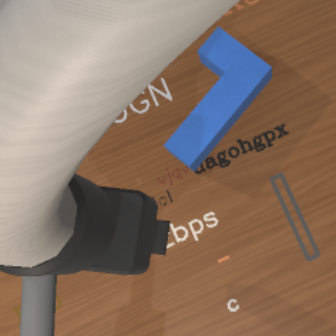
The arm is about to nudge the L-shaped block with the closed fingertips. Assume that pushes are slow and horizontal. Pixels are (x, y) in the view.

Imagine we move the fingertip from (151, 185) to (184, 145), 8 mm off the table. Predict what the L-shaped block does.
It slides along with almost no turn.
